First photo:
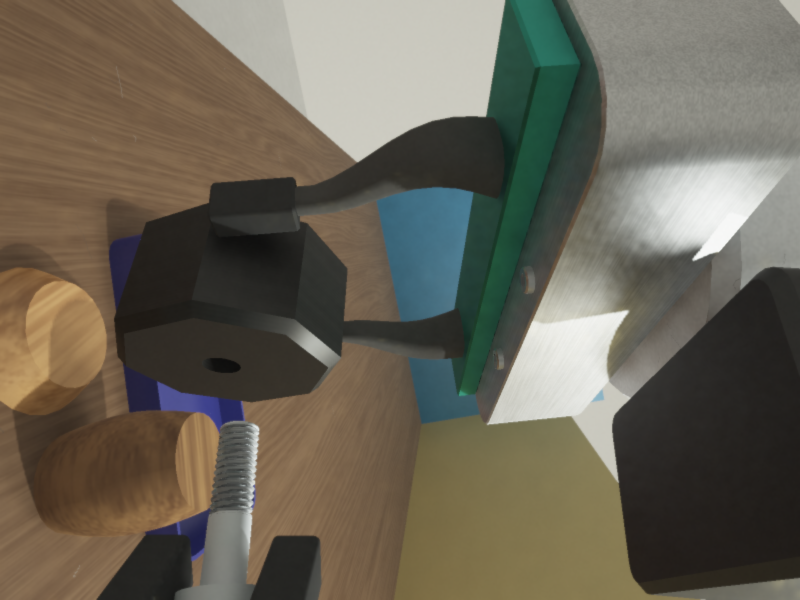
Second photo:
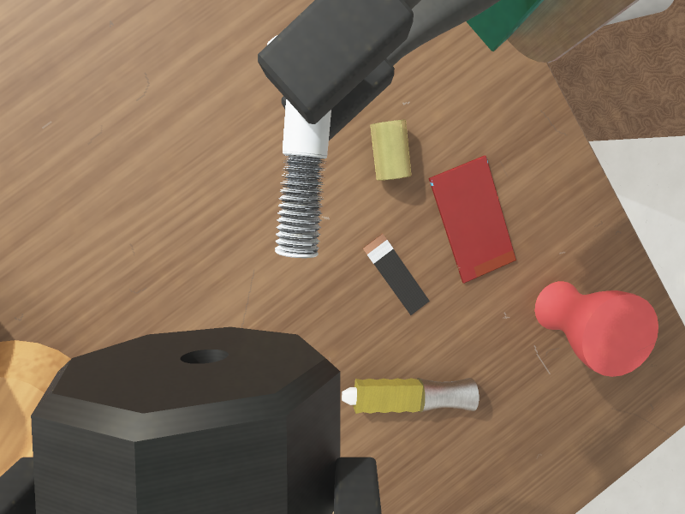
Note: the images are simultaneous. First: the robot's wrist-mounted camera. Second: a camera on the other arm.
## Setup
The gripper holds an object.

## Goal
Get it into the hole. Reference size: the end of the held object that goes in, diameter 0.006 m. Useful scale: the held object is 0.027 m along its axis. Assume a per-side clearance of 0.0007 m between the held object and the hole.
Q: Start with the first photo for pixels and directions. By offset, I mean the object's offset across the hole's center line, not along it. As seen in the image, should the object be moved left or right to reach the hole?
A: Left

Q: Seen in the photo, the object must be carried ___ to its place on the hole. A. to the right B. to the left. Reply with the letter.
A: B

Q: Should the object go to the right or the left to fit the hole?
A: It should go to the left.

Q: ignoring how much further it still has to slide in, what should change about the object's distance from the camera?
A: make it farther

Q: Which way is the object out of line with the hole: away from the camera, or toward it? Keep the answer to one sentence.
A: It is out of line toward the camera.

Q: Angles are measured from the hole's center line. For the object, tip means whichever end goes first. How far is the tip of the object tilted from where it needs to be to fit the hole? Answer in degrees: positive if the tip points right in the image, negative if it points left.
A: -3°

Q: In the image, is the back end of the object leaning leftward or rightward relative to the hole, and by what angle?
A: Rightward, 3°

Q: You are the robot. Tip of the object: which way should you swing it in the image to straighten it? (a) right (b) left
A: a

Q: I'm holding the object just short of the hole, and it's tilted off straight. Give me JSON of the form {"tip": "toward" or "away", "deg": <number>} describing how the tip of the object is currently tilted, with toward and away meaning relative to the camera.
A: {"tip": "away", "deg": 7}

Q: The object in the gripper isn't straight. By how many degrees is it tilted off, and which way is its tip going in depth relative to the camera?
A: 7°, tip away from the camera

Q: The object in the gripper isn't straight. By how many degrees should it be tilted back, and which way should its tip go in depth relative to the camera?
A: 7°, tip toward the camera
